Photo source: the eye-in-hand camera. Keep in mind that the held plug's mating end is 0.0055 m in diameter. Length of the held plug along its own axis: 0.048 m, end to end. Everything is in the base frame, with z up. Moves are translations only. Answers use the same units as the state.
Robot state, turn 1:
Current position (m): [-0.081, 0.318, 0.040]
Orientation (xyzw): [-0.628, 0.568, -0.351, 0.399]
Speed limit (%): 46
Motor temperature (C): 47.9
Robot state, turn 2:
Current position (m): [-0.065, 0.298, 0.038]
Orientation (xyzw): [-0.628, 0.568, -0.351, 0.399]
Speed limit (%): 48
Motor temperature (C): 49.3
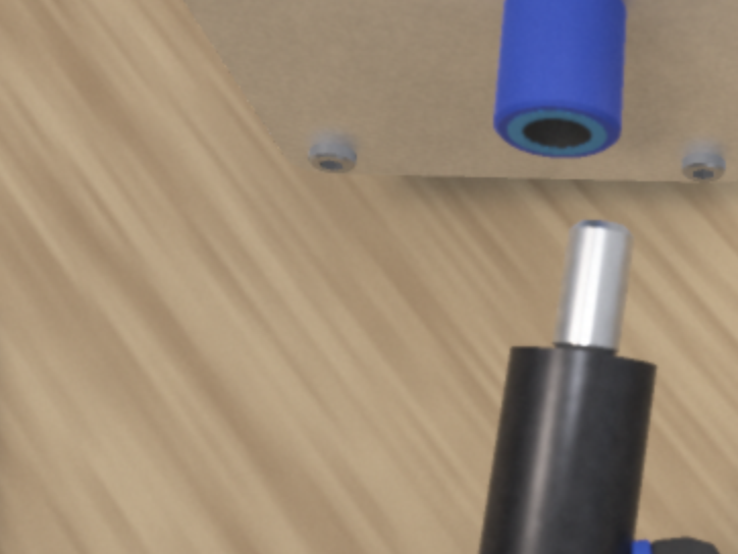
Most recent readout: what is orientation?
[-0.628, 0.568, -0.351, 0.399]

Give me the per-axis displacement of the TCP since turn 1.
[0.016, -0.020, -0.002]
